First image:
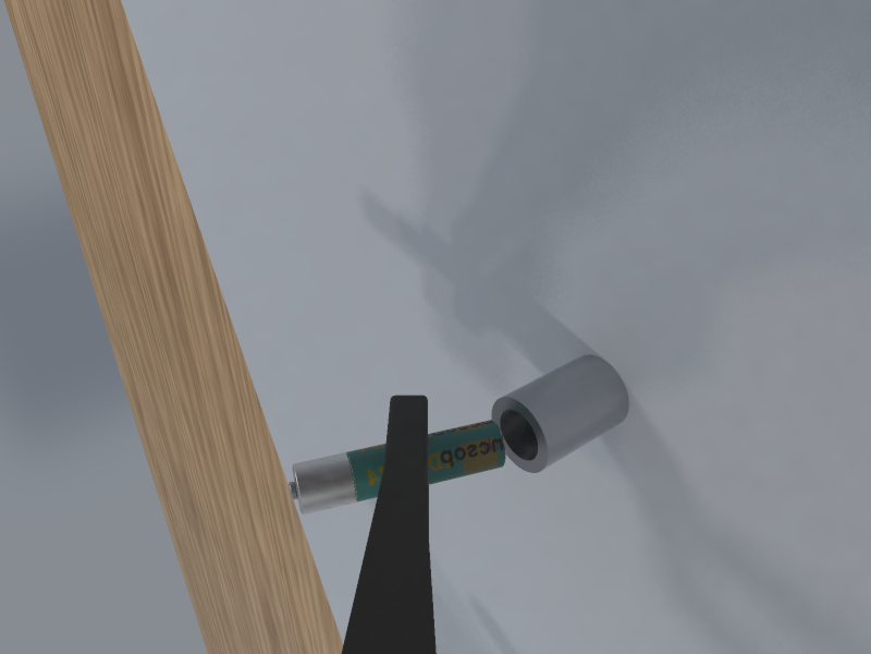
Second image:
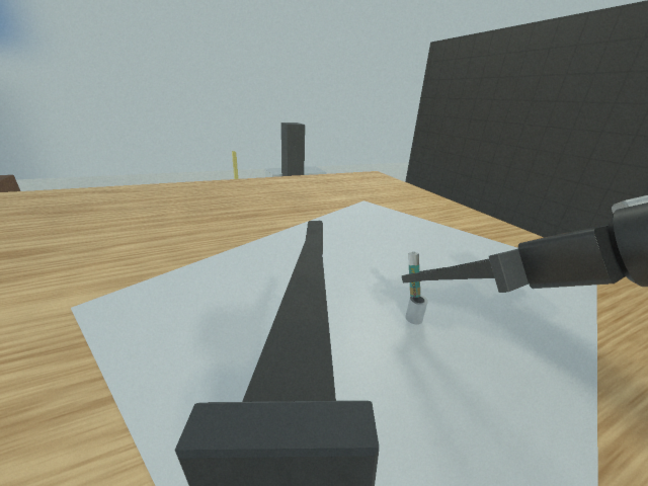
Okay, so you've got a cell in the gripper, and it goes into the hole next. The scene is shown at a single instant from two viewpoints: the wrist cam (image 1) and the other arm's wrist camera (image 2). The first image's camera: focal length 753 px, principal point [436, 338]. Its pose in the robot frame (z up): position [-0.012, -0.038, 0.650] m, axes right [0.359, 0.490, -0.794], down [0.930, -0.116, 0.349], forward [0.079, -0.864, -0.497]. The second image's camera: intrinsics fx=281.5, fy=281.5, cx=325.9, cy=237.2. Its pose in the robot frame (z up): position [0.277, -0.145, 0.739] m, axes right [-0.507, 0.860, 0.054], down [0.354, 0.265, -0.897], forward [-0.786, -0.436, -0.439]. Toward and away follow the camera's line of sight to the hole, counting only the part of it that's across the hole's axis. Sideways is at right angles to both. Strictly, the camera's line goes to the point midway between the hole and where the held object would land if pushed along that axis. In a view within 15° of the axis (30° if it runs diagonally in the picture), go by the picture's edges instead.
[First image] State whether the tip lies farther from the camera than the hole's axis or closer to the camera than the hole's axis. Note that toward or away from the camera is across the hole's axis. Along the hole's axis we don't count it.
farther

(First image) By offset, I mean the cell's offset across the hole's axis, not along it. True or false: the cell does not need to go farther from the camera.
True

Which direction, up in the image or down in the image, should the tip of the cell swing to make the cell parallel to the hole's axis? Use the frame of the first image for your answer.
up

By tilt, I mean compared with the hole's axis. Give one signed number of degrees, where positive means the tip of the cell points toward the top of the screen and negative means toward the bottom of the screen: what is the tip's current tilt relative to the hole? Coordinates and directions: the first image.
-15

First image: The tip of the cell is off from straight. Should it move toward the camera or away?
away
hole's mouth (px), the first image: [518, 435]
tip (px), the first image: [497, 443]
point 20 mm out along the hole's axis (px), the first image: [445, 475]
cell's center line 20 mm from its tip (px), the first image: [409, 463]
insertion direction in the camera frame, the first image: [0.79, -0.35, 0.50]
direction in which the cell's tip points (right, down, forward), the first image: [0.95, -0.18, 0.24]
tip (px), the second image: [415, 295]
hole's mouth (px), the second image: [418, 299]
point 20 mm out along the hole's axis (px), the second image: [422, 283]
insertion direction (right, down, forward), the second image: [-0.05, 0.90, 0.44]
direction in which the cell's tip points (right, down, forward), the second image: [0.09, 0.99, 0.14]
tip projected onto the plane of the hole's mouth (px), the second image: [414, 298]
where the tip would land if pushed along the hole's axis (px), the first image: [508, 436]
